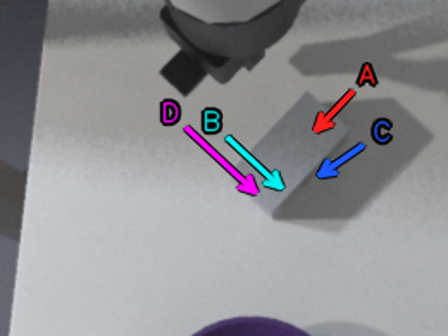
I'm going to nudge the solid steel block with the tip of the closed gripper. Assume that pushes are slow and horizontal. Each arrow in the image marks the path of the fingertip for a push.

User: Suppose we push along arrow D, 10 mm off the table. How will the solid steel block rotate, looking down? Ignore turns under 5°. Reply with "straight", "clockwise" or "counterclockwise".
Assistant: counterclockwise
